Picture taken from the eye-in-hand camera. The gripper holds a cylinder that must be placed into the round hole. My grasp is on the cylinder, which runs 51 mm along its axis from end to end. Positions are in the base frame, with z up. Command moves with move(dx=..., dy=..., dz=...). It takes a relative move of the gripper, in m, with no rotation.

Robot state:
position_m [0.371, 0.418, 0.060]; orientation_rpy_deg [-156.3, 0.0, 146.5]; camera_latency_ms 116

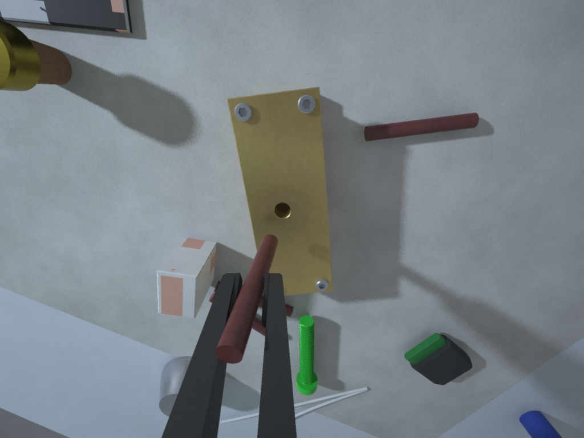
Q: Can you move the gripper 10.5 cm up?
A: move(dx=0.000, dy=0.000, dz=0.105)
